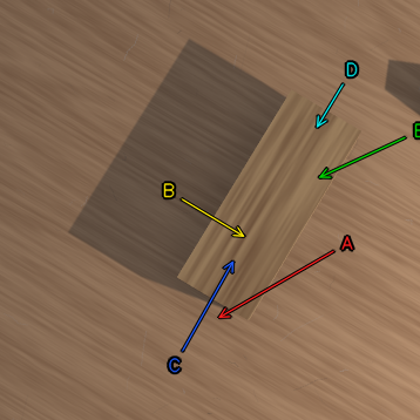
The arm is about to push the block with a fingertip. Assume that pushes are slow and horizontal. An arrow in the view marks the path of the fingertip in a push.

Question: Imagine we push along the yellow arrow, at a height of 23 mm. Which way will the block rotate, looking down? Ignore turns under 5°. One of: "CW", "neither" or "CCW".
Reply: CCW
